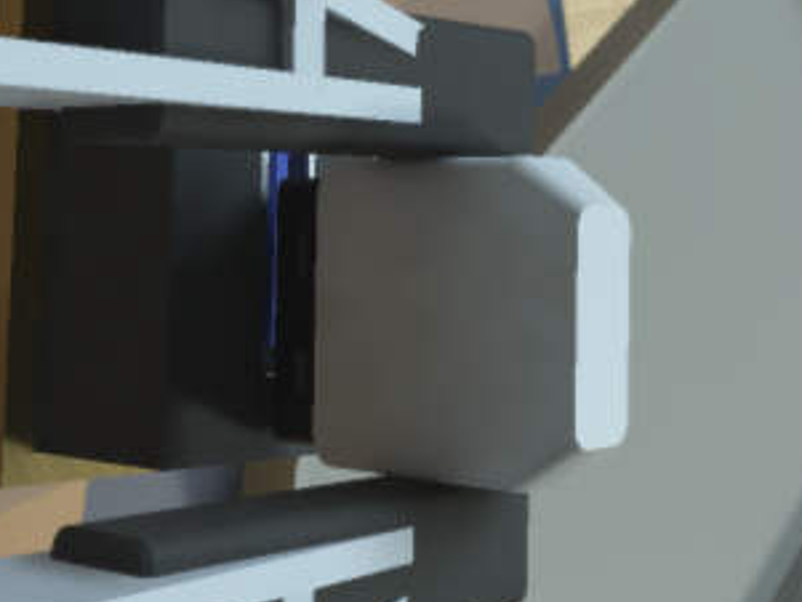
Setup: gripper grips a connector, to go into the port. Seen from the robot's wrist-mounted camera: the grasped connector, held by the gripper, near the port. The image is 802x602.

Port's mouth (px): (285,242)
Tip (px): (291,308)
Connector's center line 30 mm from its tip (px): (549,323)
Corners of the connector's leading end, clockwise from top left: (275,176), (312,178), (307,438), (270,442)
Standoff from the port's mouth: 1.2 mm
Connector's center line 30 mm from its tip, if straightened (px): (549,323)
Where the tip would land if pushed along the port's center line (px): (282,308)

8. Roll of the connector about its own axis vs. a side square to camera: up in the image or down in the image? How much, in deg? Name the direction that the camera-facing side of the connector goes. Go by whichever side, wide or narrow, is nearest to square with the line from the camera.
Down, 5°

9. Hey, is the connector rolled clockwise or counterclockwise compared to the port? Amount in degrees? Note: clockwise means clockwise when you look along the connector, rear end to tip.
Counterclockwise, 1°

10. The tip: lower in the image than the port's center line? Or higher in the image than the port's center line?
Lower

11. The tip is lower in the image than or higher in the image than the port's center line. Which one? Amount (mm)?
Lower, 5.8 mm
